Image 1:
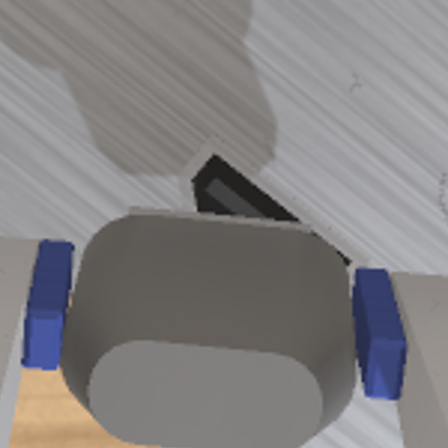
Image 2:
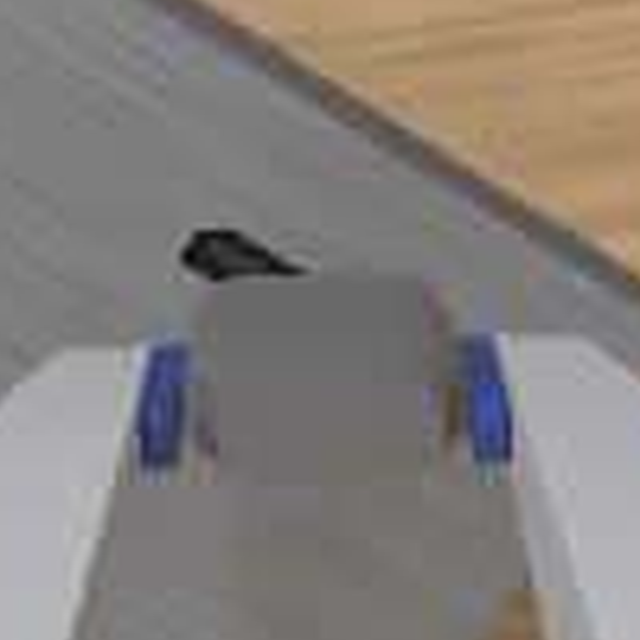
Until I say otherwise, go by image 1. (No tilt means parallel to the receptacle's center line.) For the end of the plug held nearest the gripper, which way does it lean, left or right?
left

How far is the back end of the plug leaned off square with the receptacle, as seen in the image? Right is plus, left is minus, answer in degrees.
-2°

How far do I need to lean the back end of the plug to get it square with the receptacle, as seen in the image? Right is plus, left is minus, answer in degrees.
2°

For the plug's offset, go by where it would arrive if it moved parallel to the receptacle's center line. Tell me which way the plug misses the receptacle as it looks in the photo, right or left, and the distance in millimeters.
Left, 3.7 millimeters

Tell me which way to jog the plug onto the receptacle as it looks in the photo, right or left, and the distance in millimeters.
Right, 3.7 millimeters

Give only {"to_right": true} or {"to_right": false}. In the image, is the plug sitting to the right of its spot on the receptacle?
{"to_right": false}

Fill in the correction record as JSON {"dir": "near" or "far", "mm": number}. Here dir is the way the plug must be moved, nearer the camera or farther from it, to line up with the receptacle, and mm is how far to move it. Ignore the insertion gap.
{"dir": "far", "mm": 0.8}

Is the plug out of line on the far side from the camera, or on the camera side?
On the camera side, 0.8 mm.

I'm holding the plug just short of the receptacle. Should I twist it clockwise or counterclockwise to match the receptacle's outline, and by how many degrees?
Clockwise, 34 degrees.

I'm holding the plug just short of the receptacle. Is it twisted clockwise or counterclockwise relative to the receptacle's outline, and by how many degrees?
Counterclockwise, 34 degrees.
